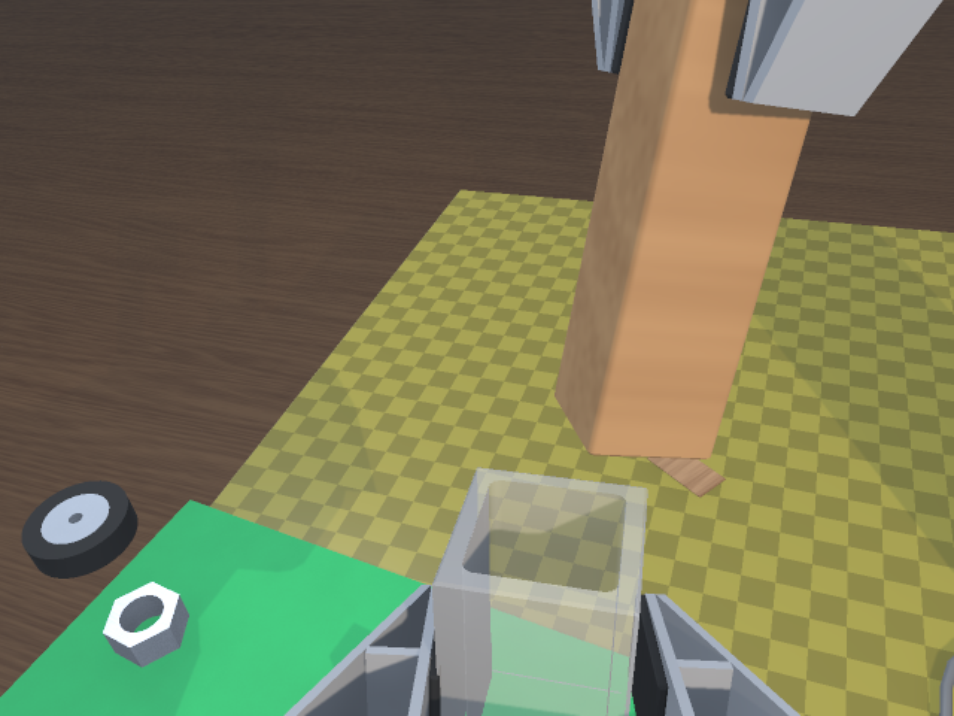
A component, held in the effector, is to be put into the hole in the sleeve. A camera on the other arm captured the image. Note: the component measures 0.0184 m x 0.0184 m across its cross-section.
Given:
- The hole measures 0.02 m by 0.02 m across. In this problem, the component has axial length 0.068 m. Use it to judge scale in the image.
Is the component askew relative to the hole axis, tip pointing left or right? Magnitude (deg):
left, 8°
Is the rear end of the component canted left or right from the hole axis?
right
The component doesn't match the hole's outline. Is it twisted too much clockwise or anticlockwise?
anticlockwise
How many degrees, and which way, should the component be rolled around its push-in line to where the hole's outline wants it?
23° clockwise.
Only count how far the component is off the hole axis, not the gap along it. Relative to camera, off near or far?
Far
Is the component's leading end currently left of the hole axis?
no
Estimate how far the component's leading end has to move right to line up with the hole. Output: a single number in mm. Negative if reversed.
-10
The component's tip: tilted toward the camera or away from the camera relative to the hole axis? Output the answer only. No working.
toward
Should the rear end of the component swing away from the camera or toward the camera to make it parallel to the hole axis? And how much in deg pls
toward, 6°
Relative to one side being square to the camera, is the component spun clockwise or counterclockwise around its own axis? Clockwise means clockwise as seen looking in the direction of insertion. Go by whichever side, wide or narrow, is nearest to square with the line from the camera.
counterclockwise
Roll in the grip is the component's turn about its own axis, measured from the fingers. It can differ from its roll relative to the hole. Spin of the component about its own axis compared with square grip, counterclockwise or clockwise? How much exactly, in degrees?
clockwise, 14°
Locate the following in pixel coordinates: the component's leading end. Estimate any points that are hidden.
(628, 426)
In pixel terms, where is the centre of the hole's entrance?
(548, 530)
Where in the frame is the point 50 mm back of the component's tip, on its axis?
(715, 69)
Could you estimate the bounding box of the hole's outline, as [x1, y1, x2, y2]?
[459, 478, 627, 594]
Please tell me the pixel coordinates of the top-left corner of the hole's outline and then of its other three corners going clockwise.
(491, 478), (627, 495), (617, 594), (459, 570)
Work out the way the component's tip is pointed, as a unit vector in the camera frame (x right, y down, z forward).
[-0.15, 0.91, 0.38]
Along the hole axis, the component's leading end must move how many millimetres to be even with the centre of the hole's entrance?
7 mm
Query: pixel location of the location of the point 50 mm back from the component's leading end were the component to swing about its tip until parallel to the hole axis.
(658, 69)
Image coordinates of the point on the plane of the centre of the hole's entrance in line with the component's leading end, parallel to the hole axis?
(624, 468)
